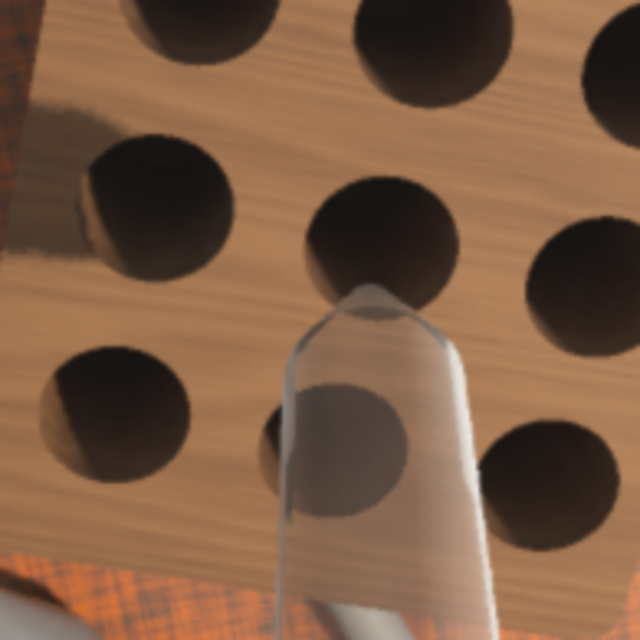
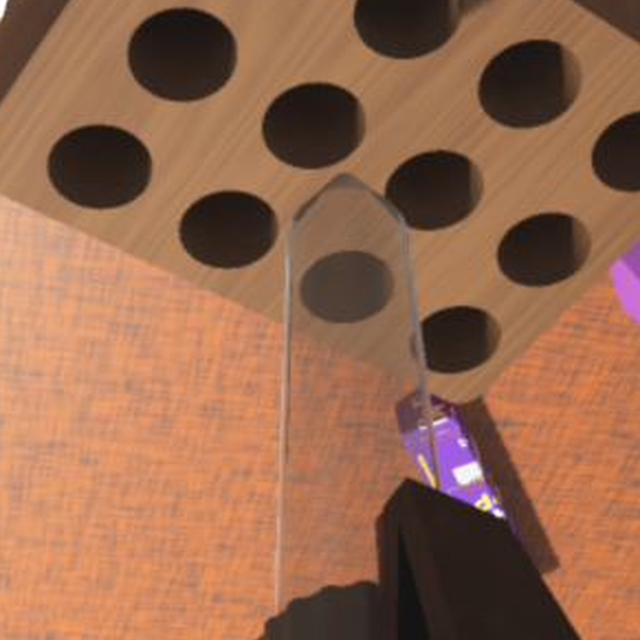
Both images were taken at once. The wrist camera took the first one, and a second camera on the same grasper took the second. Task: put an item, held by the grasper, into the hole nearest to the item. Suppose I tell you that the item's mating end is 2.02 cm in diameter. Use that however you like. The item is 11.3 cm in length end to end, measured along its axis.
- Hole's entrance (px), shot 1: (381, 249)
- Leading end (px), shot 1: (369, 302)
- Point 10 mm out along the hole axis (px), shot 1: (389, 277)
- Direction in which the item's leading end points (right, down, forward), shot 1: [0.01, -0.42, 0.91]
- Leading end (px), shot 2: (345, 184)
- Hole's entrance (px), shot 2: (314, 126)
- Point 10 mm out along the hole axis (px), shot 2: (319, 156)
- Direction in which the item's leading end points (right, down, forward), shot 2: [0.01, -0.42, 0.91]
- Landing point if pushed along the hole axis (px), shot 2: (331, 114)
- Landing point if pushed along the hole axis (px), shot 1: (353, 235)
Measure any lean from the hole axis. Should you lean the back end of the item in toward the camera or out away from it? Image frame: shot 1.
toward
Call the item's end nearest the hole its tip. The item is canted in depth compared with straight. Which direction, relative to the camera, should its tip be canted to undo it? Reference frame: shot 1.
Away from the camera
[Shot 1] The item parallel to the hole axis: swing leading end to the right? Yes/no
No
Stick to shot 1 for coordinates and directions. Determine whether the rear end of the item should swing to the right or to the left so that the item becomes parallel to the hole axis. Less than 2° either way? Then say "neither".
Right
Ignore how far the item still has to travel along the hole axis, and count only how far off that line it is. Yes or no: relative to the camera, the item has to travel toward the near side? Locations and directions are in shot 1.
No
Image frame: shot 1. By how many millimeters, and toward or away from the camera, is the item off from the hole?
3 mm toward the camera.
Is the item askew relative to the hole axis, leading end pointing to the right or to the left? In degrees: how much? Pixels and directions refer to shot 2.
Right, 4°
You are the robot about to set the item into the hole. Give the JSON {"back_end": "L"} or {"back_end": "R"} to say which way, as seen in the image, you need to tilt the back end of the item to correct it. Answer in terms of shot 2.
{"back_end": "R"}
